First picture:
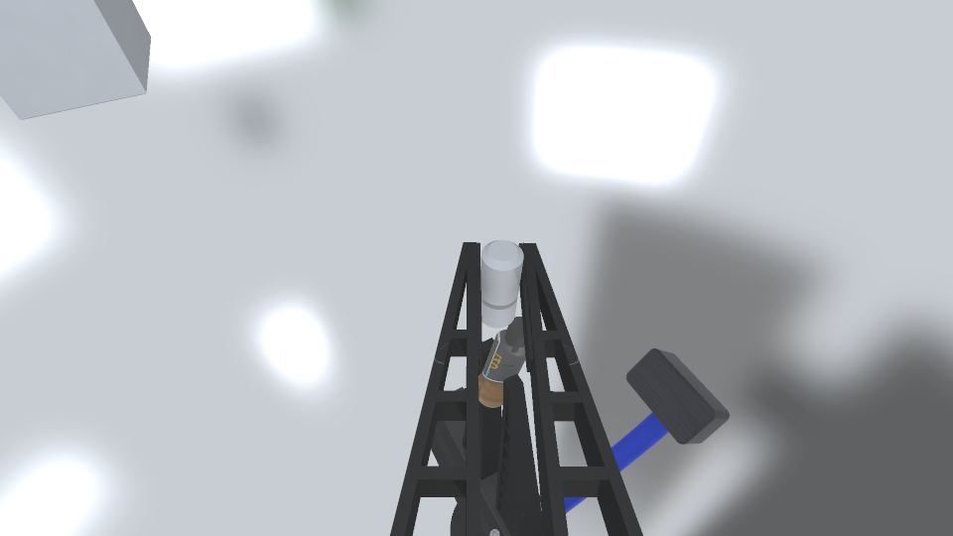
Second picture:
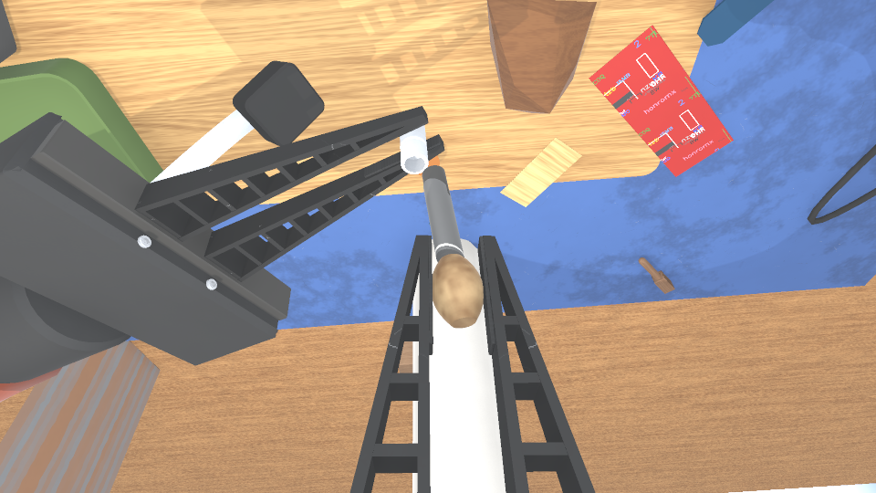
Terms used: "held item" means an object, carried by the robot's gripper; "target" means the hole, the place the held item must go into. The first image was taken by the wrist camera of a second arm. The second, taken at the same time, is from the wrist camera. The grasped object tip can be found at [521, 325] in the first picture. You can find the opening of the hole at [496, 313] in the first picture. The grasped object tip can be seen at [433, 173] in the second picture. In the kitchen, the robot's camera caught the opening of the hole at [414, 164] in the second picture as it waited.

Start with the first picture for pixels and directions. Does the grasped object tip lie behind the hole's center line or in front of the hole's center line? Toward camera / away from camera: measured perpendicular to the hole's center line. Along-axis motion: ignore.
Behind
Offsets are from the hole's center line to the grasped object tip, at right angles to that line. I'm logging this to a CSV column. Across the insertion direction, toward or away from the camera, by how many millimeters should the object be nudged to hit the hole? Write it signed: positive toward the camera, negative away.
12
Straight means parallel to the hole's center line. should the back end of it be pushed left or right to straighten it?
right
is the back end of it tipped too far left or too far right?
left
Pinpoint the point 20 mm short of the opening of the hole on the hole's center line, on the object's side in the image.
[492, 354]
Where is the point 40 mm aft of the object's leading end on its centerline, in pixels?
[494, 386]
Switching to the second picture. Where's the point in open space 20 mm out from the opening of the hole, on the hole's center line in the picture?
[417, 204]
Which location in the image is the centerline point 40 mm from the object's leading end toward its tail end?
[456, 288]
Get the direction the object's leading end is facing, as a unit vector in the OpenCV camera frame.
[-0.16, -0.83, 0.54]
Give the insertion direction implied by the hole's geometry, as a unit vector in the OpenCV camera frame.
[-0.08, -0.76, 0.64]
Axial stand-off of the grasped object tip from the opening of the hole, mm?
20 mm
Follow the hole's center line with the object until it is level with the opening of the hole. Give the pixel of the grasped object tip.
[429, 134]
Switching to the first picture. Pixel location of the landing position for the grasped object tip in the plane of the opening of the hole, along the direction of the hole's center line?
[527, 284]
